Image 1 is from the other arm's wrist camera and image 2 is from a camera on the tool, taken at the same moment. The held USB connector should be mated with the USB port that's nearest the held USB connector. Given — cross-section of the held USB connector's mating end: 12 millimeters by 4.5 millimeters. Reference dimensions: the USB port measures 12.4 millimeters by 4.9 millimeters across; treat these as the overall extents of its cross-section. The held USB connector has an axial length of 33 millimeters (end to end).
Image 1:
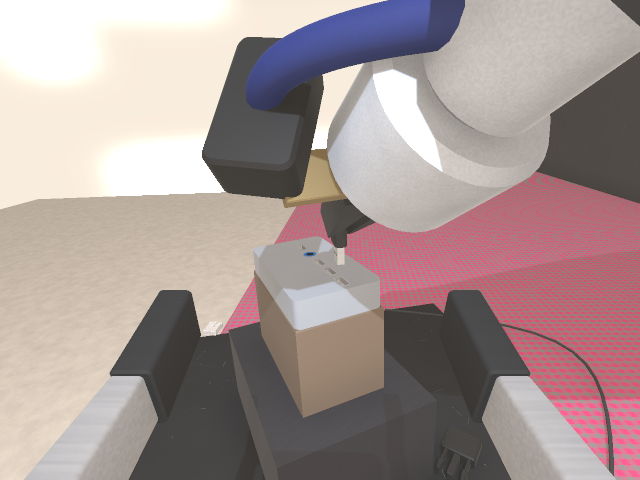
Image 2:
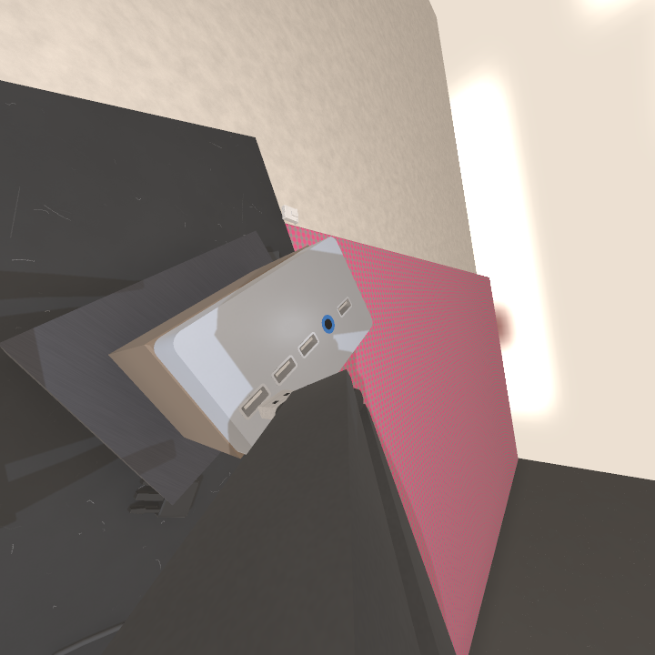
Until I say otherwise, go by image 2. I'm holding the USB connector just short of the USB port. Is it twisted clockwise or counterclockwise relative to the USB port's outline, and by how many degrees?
Clockwise, 16.0 degrees.
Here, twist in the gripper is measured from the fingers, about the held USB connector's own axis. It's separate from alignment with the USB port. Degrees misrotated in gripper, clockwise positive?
+16.1°
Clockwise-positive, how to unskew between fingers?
-16.1°
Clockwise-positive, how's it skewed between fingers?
+16.1°
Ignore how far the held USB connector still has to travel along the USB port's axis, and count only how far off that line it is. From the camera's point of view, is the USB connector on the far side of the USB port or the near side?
The near side
